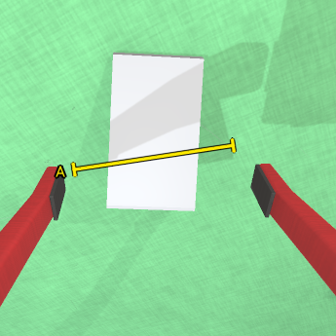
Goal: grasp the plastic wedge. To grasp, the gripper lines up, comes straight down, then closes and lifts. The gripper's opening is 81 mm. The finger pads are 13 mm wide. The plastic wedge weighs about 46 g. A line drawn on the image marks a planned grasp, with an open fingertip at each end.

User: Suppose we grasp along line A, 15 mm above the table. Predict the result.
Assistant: It's held firmly, and lifts cleanly.
